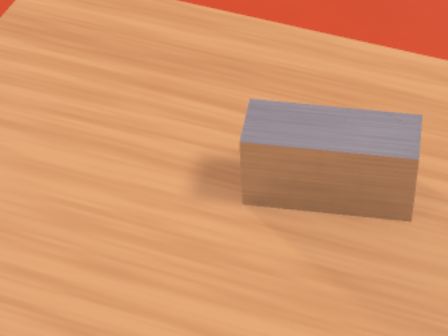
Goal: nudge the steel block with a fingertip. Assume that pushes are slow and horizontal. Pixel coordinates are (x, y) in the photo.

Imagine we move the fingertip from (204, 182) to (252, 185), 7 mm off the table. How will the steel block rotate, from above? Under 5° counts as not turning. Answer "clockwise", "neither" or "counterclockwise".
neither
